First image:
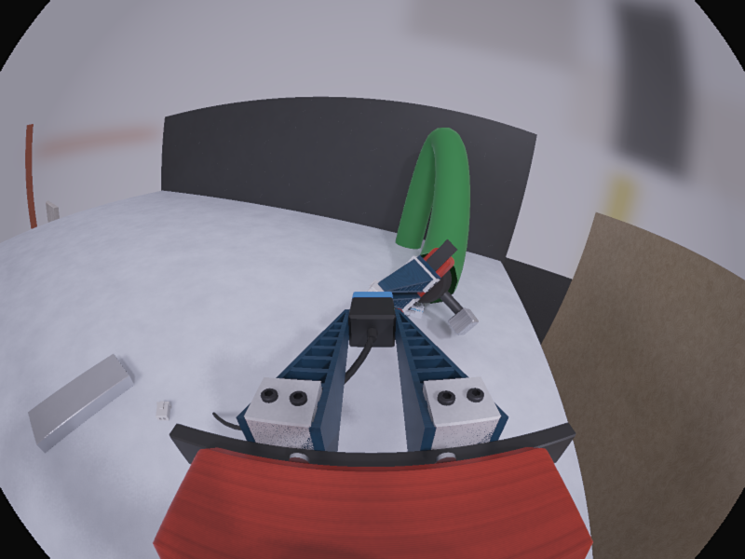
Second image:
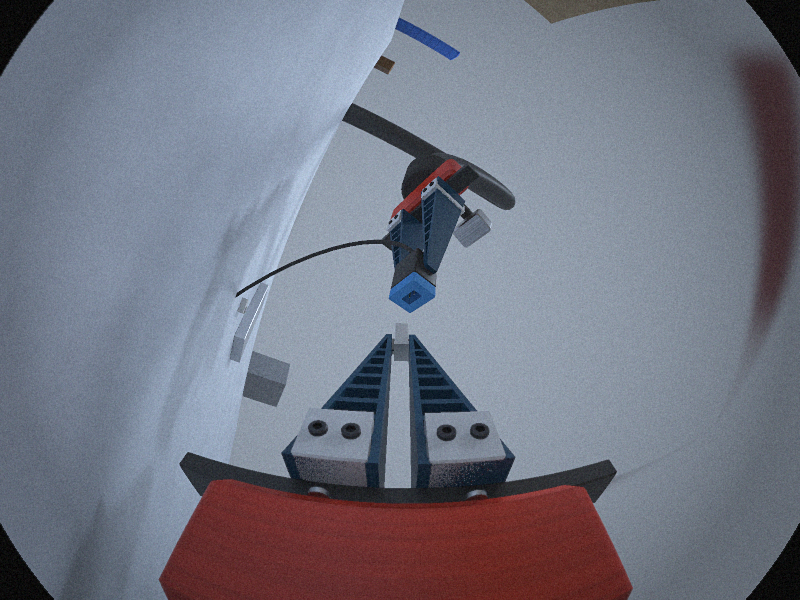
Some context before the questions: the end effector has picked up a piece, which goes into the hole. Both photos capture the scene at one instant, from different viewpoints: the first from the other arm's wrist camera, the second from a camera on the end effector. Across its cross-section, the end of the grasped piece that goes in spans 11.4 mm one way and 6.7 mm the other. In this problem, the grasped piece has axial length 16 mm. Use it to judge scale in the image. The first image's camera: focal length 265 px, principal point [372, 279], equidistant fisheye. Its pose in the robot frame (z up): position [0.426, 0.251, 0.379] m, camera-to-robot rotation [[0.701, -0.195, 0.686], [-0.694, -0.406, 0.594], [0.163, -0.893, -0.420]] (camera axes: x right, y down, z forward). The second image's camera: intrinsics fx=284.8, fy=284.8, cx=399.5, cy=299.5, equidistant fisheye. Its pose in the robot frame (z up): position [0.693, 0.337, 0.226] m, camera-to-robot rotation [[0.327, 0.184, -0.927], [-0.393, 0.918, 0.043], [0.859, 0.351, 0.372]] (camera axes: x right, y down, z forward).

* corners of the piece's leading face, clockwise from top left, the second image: [395, 322], [408, 322], [407, 338], [395, 337]
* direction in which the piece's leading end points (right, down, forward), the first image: [-0.20, 0.30, -0.93]
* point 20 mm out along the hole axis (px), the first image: [372, 293]
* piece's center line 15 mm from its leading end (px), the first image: [378, 288]
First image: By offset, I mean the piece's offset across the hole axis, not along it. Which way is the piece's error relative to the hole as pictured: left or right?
Right
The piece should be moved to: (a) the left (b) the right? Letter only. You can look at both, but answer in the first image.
a
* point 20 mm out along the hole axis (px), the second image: [407, 323]
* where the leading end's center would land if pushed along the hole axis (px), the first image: [375, 312]
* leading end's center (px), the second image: [401, 330]
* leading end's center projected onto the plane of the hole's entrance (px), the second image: [407, 292]
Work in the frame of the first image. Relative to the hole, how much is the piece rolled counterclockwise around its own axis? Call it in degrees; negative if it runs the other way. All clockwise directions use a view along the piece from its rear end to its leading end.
+41
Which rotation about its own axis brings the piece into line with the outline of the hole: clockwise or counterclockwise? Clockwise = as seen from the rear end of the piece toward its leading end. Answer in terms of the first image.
clockwise
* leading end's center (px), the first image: [374, 295]
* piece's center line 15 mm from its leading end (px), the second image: [401, 351]
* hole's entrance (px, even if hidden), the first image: [372, 306]
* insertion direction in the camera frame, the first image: [-0.01, 0.32, -0.95]
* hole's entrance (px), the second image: [411, 297]
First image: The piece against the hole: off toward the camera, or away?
away
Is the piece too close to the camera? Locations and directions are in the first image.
No.
